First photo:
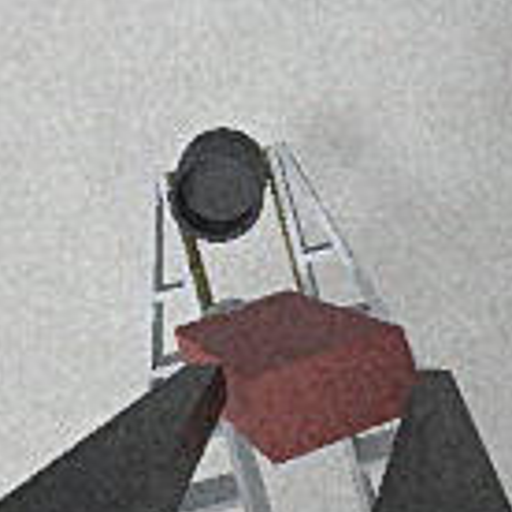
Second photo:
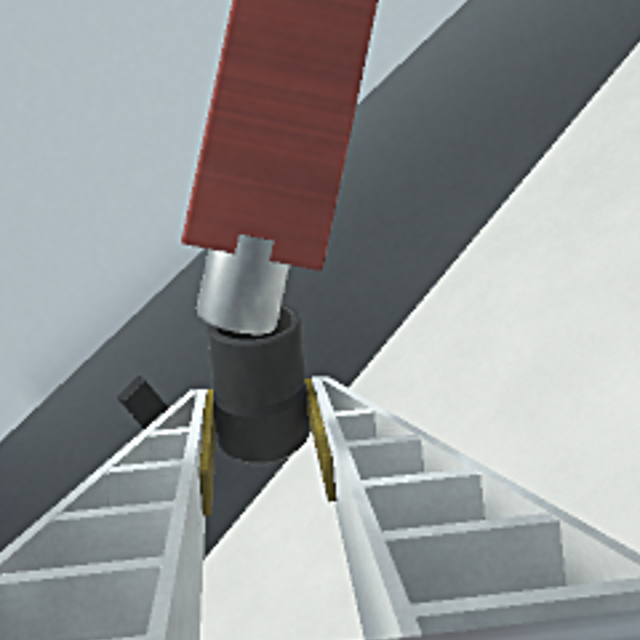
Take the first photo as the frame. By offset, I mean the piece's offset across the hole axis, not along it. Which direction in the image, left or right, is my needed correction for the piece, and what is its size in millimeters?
Left, 7.9 mm
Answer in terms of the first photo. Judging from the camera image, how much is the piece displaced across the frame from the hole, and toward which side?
7.9 mm toward the right
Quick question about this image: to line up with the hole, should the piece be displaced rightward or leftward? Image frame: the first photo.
It should be displaced leftward.
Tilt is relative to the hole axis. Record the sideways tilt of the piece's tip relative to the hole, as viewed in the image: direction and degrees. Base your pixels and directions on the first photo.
Left, 10°
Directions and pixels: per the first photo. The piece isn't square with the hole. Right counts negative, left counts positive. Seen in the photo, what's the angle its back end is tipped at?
-10°
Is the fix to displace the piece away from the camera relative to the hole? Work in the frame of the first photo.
No
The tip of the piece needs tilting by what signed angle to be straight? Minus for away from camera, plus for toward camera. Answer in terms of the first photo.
+16°
